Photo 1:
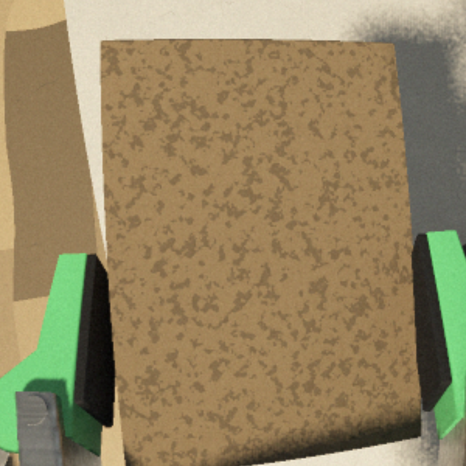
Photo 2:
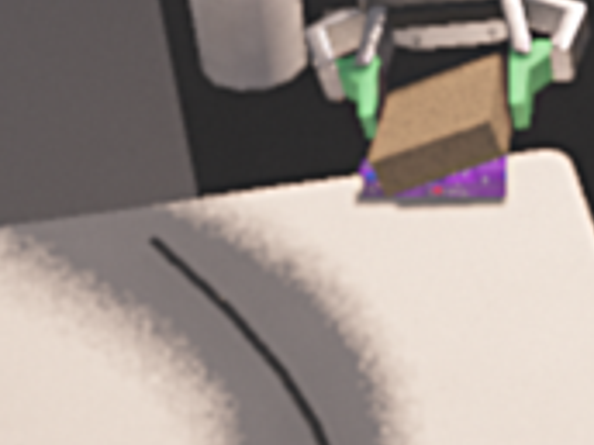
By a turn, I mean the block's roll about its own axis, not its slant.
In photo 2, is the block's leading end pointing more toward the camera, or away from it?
toward

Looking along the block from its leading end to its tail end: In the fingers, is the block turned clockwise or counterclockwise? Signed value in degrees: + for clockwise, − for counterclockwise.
-15.3
